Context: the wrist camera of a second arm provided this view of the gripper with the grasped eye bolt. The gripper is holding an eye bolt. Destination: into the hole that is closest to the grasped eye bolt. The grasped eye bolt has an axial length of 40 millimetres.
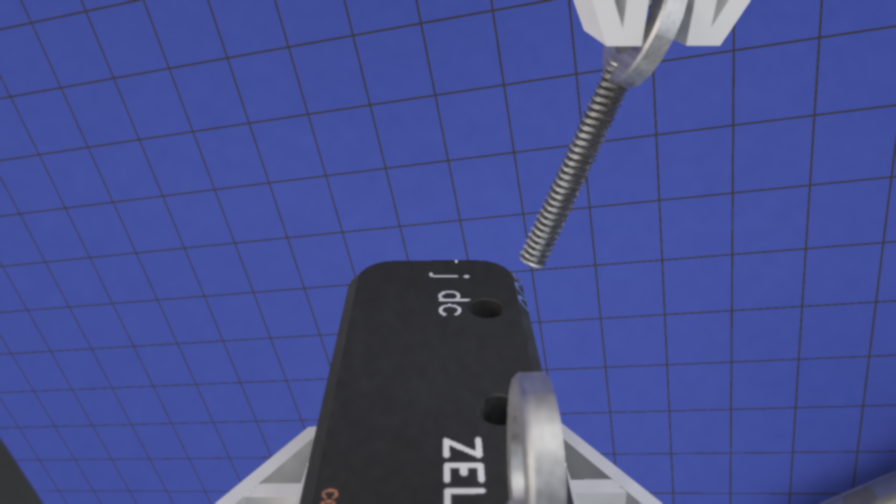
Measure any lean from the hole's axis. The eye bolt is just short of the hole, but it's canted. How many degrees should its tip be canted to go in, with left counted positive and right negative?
-19°
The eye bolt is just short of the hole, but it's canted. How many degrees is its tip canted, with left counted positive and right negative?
+19°
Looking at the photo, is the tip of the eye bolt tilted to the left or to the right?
To the left.
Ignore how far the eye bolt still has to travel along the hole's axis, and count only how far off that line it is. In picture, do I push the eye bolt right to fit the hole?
No
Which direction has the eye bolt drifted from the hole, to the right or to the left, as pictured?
It has drifted to the right.
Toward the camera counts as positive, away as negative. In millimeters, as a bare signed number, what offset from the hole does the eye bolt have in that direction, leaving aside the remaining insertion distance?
0.9
